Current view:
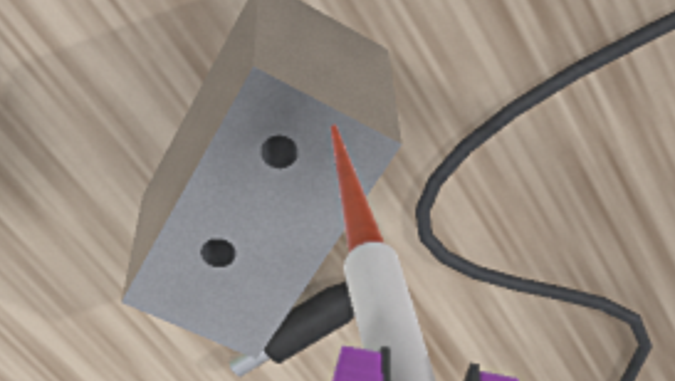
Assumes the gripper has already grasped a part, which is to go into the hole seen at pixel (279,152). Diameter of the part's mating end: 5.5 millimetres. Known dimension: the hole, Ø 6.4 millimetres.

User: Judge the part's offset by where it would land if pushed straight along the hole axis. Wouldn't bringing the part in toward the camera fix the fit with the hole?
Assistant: No

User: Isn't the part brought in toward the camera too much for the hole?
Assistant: Yes

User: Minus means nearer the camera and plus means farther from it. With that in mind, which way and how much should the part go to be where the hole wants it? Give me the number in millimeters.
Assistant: +8.4 mm

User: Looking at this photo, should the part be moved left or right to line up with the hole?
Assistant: It should be moved left.

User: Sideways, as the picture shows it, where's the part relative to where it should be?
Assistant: Too far right

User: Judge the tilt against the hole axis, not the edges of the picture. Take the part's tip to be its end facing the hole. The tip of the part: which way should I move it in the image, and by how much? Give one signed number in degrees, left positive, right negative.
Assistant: -6.4°

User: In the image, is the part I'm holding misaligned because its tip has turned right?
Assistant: No
